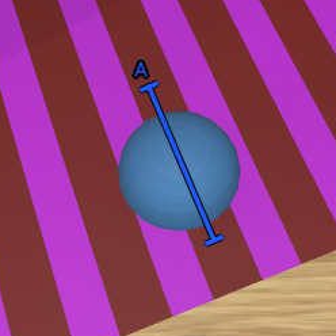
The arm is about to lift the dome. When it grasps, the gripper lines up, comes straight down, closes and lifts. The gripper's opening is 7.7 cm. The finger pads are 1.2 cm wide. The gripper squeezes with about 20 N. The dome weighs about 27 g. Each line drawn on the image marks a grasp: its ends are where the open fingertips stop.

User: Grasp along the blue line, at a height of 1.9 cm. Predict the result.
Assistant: It slips out of the fingers as they lift.
